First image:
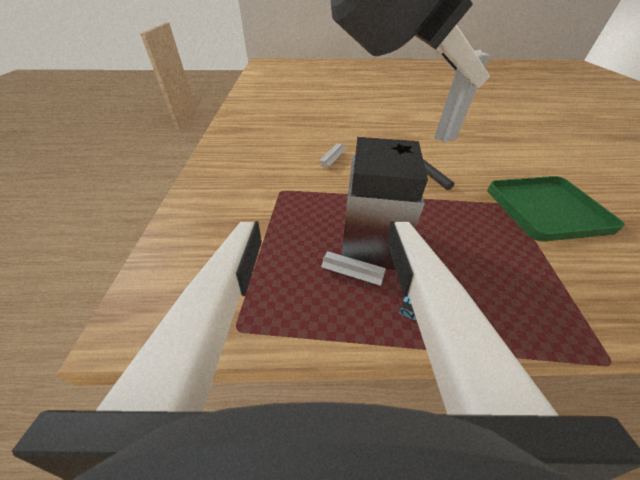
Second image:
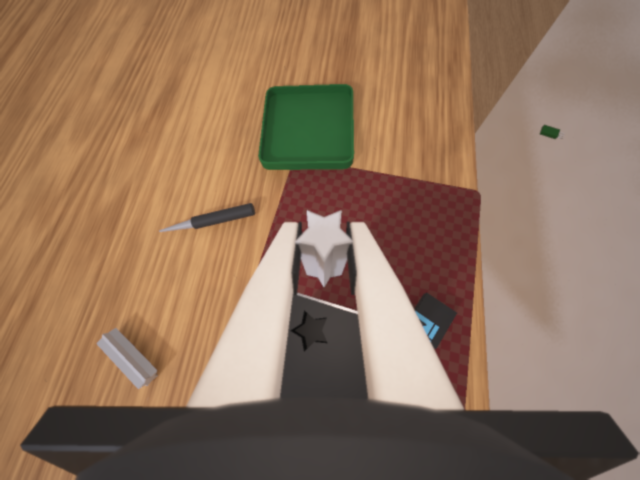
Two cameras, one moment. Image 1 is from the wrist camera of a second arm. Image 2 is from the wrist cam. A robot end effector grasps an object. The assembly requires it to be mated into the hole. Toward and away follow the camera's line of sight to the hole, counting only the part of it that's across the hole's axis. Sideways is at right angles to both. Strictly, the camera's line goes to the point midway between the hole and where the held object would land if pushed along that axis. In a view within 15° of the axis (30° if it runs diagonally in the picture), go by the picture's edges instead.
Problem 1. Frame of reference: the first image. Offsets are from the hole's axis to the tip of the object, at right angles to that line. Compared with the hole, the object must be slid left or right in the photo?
Left

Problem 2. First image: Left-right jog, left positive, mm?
32 mm

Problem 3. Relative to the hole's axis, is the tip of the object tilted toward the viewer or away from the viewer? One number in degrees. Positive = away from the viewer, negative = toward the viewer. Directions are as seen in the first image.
3

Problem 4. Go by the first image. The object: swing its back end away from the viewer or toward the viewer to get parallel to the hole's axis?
Away

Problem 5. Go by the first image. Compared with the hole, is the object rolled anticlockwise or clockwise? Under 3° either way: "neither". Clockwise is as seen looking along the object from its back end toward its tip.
Anticlockwise
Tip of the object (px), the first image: (444, 137)
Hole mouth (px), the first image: (402, 149)
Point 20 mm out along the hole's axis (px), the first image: (408, 127)
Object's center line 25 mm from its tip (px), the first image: (454, 108)
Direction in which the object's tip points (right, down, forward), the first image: [0.00, 0.66, 0.75]
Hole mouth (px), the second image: (310, 330)
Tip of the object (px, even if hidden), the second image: (324, 269)
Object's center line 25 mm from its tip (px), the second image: (324, 259)
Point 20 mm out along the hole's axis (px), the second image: (306, 330)
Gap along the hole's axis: 12 mm
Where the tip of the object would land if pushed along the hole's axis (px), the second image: (325, 273)
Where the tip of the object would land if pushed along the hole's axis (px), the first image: (439, 151)

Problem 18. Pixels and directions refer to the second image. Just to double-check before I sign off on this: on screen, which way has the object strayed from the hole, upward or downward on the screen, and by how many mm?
Upward, 32 mm
